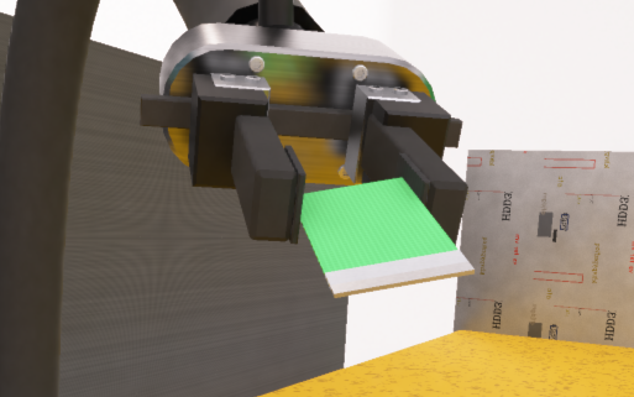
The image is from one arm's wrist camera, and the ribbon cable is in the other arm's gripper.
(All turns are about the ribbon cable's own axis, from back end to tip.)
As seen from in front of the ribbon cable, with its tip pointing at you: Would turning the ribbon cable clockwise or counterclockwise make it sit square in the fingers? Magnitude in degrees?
13.1° clockwise
